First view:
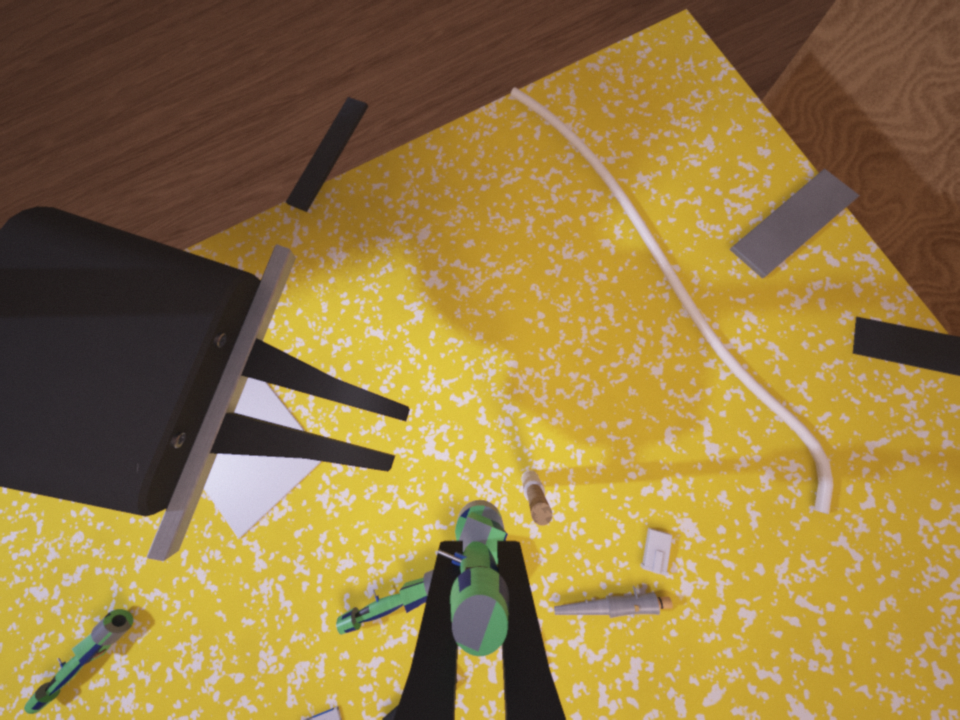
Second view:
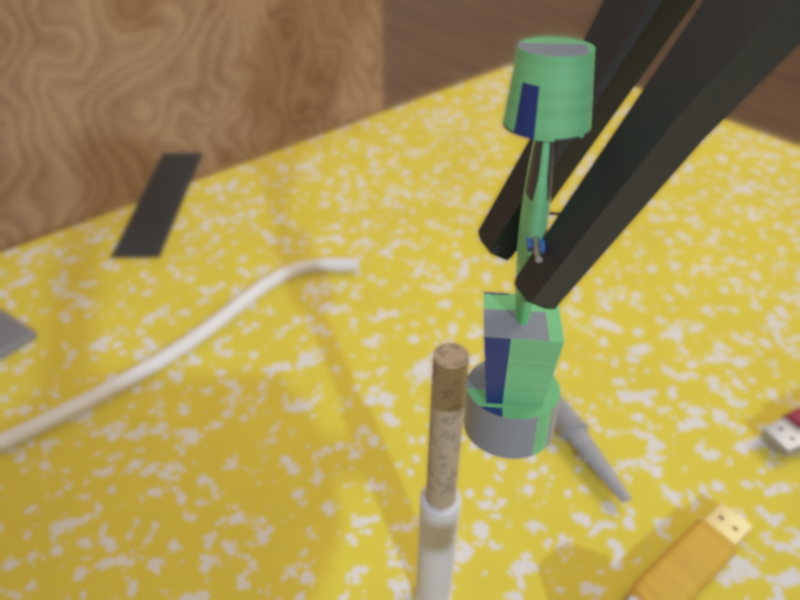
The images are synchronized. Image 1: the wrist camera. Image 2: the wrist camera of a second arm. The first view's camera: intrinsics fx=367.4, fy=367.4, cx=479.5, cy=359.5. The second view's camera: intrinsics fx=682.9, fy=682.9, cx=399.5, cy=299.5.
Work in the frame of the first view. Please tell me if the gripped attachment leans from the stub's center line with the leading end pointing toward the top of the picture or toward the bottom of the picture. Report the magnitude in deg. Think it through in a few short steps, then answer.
Leading end at (479, 523)
50 mm back along its center line: (479, 579)
If it were straight, that would be at (460, 573)
The difference has a component of 5.2 px toward the bottom of the picture
At about 4.6 px/mm, that's 5.2 / 4.6 = 1.1 mm
Its back end leans asin(1.1 / 50) = 1° that way, so its leading end points toward the top of the picture
=> 1 degree up
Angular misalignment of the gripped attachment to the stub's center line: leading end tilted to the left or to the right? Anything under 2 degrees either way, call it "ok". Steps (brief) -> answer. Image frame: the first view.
Leading end at (479, 523)
50 mm back along its center line: (479, 579)
If it were straight, that would be at (460, 573)
The difference has a component of 19.6 px to the right
At about 4.17 px/mm, that's 19.6 / 4.17 = 4.7 mm
Its back end leans asin(4.7 / 50) = 5° that way, so its leading end points to the left
=> left
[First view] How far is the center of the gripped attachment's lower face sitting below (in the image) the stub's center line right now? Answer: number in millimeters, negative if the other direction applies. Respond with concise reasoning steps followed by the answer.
Leading end at (479, 523), stub at (541, 514)
Gap along the axis ≈ 2.1 mm
Pushed straight on, it lands at (480, 522)
Its miss has a component of 9.4 px toward the bottom of the picture
Scale that way ≈ 2.84 px/mm
Offset = 9.4 / 2.84 = 3.3 mm
=> 3.3
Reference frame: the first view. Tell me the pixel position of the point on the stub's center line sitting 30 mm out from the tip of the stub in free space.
(549, 535)
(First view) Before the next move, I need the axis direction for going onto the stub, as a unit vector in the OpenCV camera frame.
[0.09, 0.20, 0.98]
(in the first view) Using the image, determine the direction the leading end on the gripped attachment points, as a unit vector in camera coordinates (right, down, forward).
[0.00, 0.17, 0.98]
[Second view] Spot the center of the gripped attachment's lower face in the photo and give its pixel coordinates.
(507, 426)
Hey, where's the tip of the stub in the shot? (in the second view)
(451, 355)
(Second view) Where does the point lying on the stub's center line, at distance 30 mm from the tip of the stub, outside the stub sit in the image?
(459, 242)
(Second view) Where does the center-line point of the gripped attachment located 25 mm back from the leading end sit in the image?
(521, 321)
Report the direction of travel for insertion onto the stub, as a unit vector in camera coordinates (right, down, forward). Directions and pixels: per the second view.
[-0.01, 0.76, 0.65]
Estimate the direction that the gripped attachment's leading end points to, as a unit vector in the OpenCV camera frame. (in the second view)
[0.00, 0.82, 0.57]
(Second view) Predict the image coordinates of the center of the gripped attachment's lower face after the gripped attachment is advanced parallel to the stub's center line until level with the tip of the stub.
(506, 433)
